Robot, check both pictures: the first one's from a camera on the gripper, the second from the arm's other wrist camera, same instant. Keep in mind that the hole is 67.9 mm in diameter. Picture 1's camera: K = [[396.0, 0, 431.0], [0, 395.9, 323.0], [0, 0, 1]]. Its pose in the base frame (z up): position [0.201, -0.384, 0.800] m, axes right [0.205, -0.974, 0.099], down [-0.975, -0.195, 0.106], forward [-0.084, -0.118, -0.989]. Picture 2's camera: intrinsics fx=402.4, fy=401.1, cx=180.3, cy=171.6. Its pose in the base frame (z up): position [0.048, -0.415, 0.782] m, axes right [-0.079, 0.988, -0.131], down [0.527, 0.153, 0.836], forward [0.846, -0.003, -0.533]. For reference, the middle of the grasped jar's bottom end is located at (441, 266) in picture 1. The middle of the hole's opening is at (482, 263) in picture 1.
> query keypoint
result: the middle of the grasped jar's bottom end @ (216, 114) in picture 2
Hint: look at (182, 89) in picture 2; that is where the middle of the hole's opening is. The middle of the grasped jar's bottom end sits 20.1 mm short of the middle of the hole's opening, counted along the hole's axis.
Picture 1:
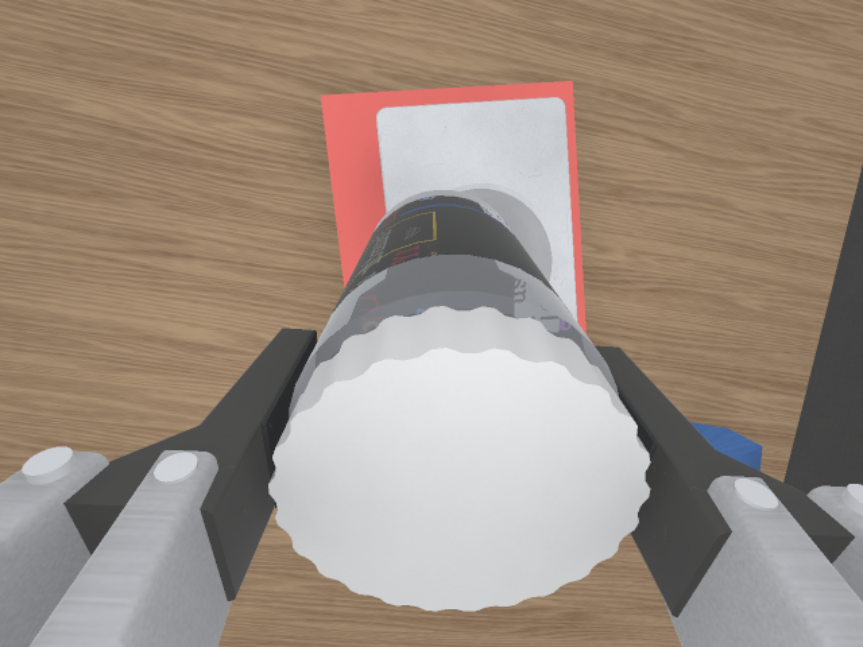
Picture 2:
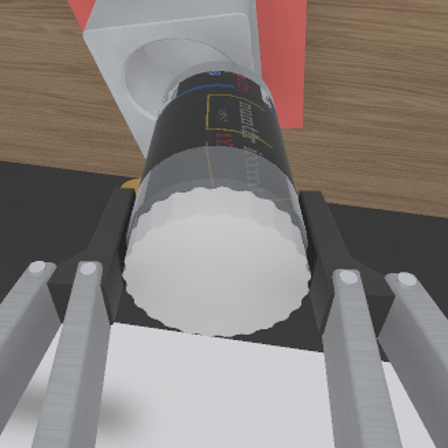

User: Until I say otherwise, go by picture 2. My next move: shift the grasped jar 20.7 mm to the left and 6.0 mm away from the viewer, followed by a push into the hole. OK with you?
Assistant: No. Swing the grasped jar's back end 22° away from the viewer, pivoting on its leading end. Then make that move, and push it straight in.
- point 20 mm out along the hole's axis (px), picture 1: (493, 261)
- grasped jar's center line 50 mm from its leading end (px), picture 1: (445, 322)
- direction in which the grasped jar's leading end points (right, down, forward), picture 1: [0.00, -0.46, 0.89]
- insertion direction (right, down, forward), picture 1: [-0.10, -0.11, 0.99]
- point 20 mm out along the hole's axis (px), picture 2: (177, 116)
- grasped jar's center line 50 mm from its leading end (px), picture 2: (216, 167)
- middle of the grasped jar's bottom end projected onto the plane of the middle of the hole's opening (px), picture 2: (219, 87)
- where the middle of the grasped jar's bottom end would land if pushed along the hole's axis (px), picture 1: (436, 267)
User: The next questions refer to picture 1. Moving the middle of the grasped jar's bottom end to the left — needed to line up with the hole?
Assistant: no
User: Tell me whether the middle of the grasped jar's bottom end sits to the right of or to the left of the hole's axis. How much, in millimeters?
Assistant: left, 21.5 mm
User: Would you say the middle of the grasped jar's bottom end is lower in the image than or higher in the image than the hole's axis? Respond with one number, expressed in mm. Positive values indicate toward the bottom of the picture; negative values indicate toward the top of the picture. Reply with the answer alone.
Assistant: 2.0
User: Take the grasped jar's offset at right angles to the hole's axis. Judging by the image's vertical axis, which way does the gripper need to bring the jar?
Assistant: Up
